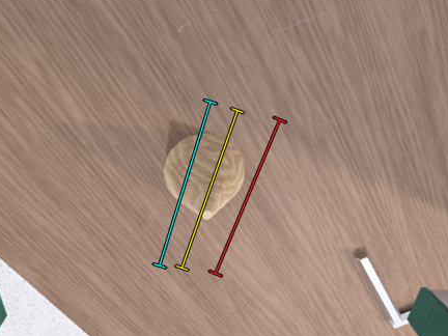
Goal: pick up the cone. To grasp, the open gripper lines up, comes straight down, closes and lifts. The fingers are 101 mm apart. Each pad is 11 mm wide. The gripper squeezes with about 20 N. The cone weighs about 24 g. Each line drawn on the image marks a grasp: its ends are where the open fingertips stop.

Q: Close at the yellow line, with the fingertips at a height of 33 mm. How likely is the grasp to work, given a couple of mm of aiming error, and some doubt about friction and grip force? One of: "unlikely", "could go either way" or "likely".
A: likely
